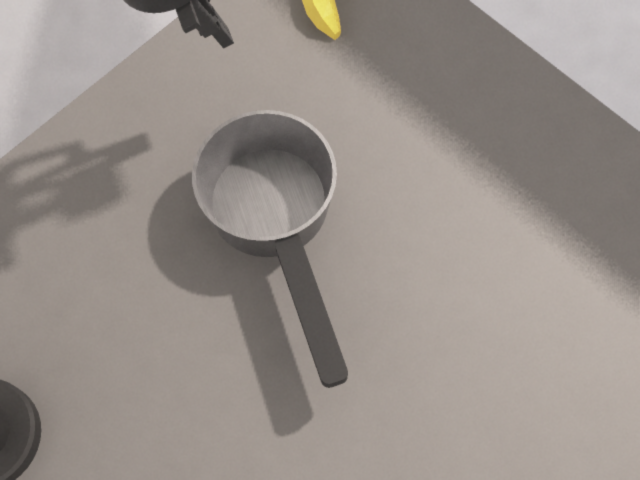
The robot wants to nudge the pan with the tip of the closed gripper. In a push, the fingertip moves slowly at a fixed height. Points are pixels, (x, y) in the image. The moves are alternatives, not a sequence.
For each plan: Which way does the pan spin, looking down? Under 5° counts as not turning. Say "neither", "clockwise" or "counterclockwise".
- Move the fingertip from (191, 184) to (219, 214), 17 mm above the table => counterclockwise
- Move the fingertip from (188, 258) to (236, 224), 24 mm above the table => neither
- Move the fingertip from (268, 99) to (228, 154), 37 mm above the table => counterclockwise
